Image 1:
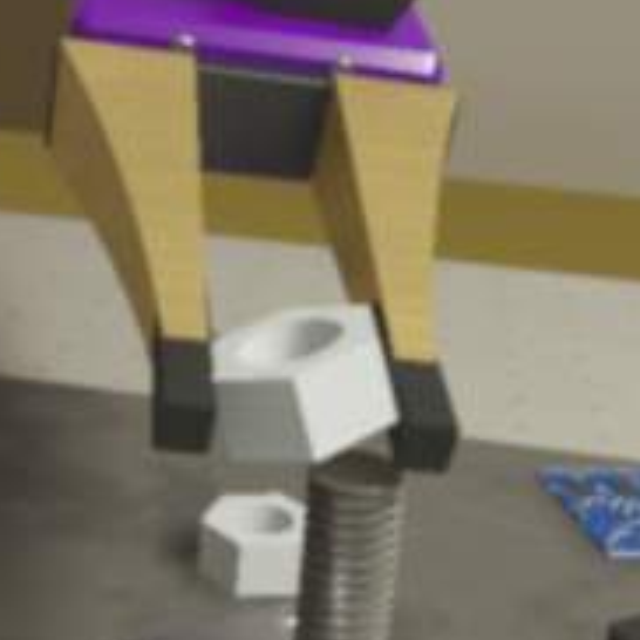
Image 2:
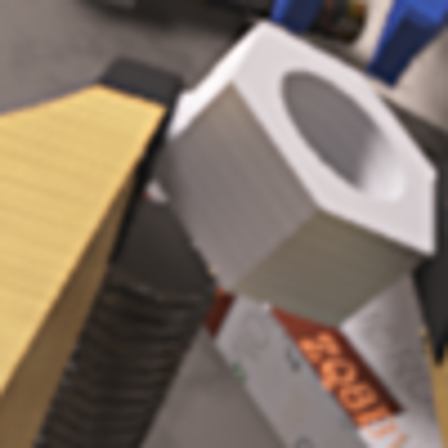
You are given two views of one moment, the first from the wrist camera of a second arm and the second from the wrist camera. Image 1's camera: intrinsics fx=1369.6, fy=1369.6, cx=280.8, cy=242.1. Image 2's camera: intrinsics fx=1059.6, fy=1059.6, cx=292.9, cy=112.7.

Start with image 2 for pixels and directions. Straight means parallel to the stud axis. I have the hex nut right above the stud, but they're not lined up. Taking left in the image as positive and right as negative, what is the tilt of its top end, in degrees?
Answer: -19°

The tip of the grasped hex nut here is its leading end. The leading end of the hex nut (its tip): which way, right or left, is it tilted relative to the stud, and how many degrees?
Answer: Left, 19°

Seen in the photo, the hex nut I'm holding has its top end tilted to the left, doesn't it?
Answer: No

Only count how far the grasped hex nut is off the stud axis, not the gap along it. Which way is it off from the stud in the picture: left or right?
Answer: Right

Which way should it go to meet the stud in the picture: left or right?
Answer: Left

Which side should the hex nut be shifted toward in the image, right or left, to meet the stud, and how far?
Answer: Left, 8 mm
